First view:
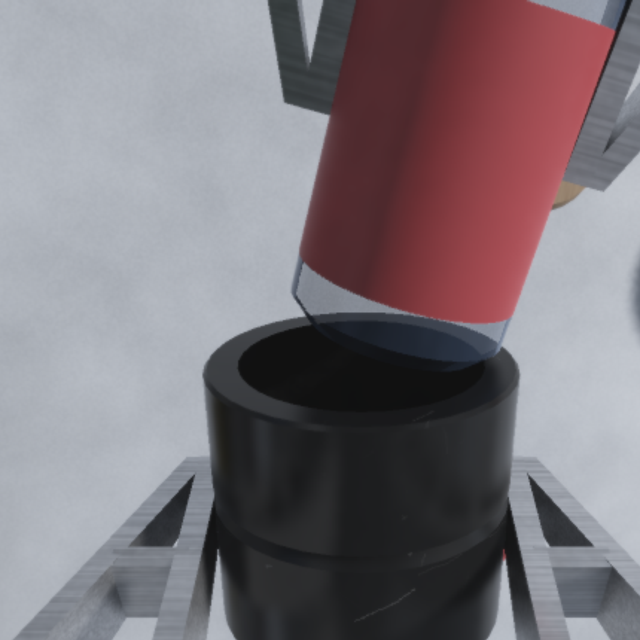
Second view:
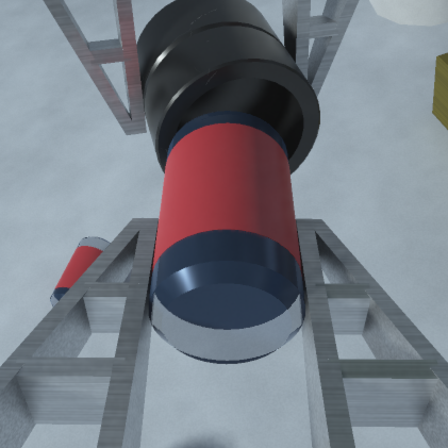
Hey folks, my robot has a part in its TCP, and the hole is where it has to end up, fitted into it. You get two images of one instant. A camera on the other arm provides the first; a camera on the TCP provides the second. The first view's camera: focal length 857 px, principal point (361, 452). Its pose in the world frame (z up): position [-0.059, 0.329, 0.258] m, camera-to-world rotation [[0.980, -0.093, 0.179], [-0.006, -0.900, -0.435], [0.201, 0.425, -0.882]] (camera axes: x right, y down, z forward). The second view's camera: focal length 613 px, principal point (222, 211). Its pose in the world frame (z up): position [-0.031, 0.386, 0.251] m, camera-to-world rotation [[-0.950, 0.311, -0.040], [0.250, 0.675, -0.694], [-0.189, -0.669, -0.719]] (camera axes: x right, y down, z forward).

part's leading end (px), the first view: (391, 331)
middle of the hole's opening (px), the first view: (361, 360)
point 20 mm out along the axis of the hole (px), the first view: (361, 148)
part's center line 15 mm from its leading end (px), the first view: (435, 181)
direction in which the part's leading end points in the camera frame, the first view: [-0.25, 0.85, 0.46]
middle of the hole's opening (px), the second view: (240, 137)
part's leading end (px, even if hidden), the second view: (227, 155)
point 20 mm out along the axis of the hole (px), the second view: (273, 209)
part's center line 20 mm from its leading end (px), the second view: (227, 232)
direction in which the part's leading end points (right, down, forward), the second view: [0.01, -0.67, 0.74]
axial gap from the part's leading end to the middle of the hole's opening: 2.4 mm
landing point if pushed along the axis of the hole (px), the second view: (224, 147)
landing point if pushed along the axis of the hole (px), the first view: (391, 354)
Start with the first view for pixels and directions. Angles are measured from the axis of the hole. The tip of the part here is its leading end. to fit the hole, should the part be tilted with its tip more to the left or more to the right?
right
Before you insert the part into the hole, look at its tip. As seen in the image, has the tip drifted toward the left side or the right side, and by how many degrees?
The left side, 15 degrees
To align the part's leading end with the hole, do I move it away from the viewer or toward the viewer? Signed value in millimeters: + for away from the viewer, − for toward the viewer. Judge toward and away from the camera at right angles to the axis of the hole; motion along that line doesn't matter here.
-1.8
